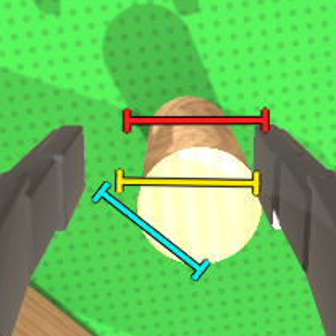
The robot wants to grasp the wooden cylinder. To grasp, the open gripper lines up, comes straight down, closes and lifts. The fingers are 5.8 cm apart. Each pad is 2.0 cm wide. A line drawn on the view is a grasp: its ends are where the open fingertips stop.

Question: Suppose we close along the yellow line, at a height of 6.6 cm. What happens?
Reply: It's held firmly, and lifts cleanly.
